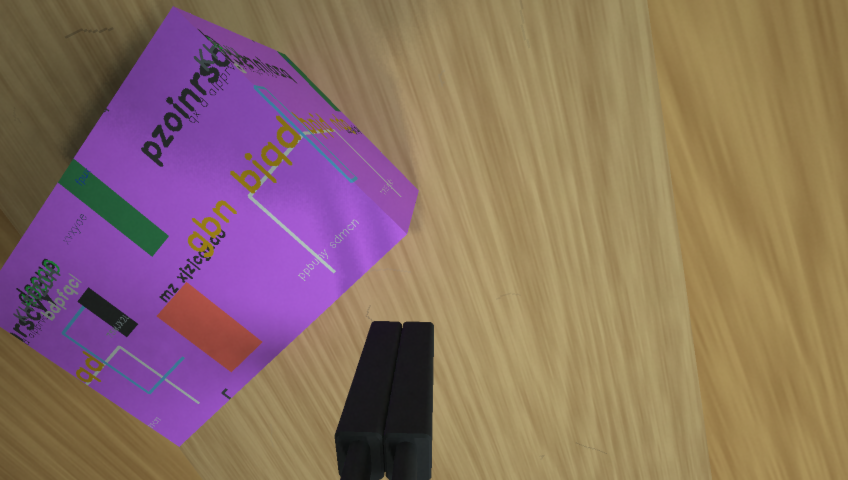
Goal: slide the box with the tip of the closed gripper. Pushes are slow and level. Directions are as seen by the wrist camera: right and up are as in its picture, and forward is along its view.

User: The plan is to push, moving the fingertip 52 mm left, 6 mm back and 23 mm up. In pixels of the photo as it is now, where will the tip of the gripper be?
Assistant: (217, 261)

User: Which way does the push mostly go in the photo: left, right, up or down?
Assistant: left

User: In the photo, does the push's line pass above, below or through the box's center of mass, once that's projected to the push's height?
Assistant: Through it

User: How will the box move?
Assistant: It slides along with almost no turn.

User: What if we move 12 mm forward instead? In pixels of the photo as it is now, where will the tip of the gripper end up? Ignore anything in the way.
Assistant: (404, 328)

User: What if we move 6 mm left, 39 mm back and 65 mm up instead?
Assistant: (356, 51)

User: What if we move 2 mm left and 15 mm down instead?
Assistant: (396, 389)

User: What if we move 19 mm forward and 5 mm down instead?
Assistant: (406, 336)

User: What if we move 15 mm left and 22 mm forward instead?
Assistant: (365, 321)

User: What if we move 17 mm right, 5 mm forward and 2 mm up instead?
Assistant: (458, 327)

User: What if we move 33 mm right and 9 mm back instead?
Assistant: (522, 347)
